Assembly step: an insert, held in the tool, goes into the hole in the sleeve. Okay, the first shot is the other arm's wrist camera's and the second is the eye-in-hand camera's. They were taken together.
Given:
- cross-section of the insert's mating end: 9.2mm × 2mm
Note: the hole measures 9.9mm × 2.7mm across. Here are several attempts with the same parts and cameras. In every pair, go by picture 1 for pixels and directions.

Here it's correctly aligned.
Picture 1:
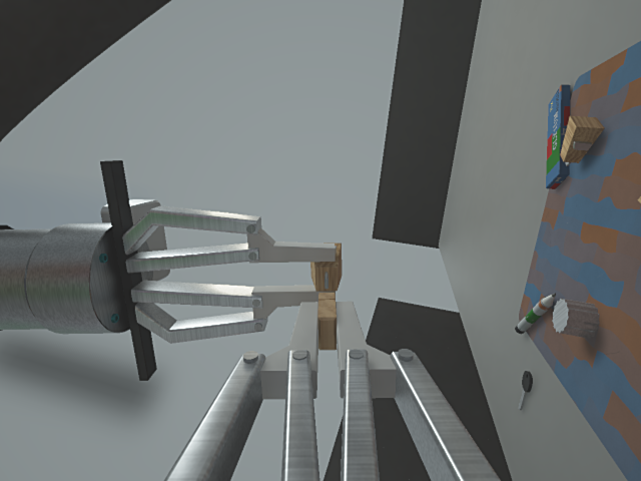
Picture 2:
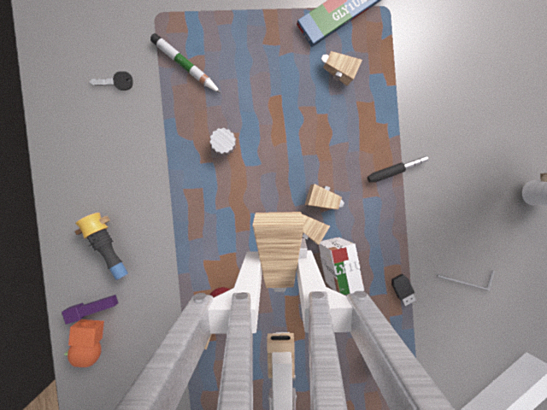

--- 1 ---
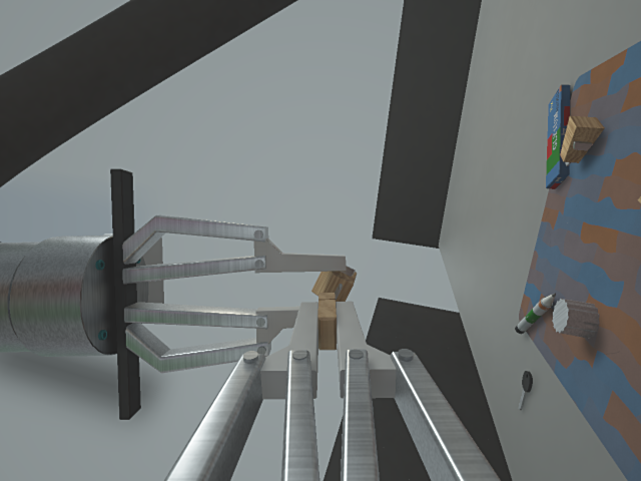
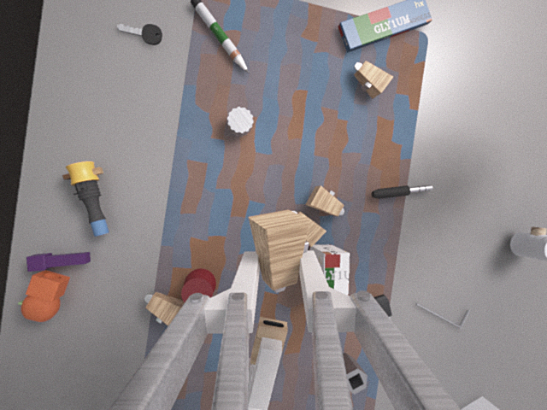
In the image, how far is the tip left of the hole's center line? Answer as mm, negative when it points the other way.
-6
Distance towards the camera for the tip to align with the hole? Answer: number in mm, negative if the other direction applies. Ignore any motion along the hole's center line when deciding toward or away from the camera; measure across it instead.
0
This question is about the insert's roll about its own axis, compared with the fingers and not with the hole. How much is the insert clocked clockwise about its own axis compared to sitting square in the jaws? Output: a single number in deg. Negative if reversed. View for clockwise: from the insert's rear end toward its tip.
-28
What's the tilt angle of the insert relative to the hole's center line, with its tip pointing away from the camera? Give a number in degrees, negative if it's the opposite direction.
-13
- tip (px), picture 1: (337, 293)
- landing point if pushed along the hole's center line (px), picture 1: (339, 307)
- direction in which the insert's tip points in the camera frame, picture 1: [0.01, 0.02, -1.00]
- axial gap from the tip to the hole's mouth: 15 mm

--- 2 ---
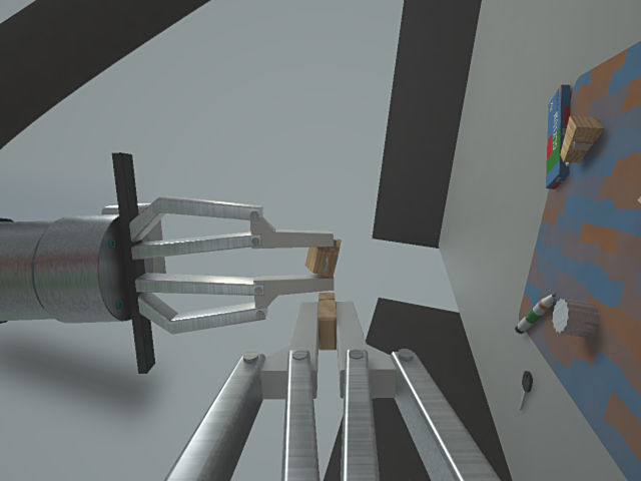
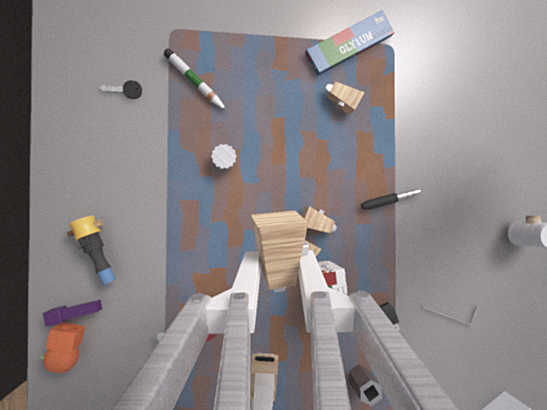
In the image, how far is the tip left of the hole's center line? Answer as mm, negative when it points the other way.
0
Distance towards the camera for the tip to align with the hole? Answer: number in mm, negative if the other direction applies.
-5
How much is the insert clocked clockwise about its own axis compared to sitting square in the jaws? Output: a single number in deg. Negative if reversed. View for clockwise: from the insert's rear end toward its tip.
-15
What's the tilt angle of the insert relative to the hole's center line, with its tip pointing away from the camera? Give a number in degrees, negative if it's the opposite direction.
-5
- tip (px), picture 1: (326, 266)
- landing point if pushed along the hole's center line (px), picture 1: (326, 297)
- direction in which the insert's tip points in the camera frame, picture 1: [0.04, 0.17, -0.99]
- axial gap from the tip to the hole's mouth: 41 mm

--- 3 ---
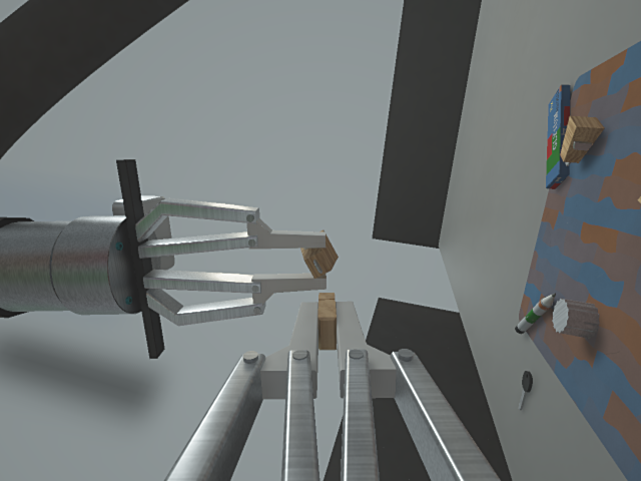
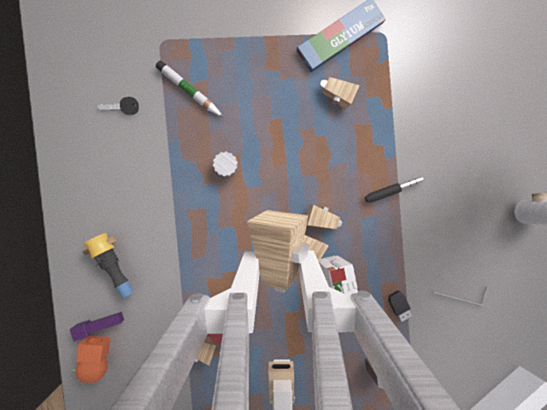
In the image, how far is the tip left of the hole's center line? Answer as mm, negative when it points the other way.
5
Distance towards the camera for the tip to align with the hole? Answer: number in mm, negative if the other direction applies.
0
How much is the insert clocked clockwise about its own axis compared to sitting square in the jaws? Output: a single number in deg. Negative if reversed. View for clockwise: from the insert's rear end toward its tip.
27
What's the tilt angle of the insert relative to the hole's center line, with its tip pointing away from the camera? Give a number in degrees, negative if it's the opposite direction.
0
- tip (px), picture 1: (317, 268)
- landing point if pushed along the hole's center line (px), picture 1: (315, 307)
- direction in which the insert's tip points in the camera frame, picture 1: [-0.01, 0.26, -0.97]
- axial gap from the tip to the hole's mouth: 52 mm

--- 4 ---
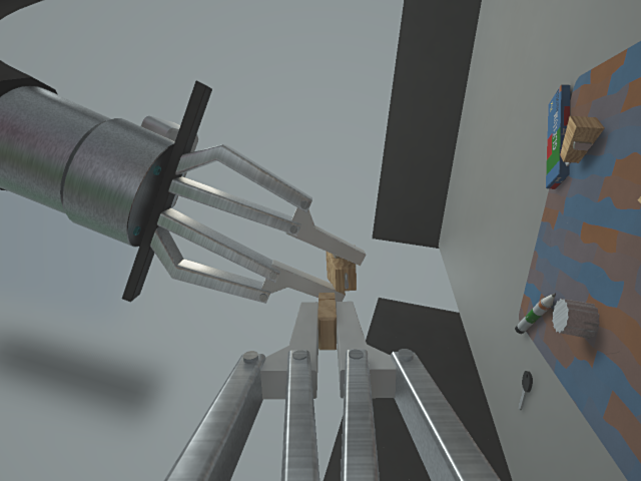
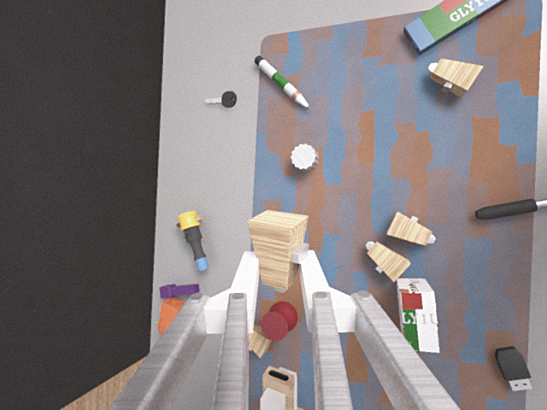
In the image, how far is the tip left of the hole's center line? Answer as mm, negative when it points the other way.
-11
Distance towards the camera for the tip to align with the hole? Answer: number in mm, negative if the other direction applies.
6
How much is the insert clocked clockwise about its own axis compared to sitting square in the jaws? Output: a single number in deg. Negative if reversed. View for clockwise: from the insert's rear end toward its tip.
28
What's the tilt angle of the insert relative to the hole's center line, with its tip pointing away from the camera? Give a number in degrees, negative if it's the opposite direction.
0
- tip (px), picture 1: (347, 283)
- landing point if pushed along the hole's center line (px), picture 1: (352, 316)
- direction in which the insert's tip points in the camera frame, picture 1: [0.03, 0.26, -0.97]
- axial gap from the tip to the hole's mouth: 39 mm
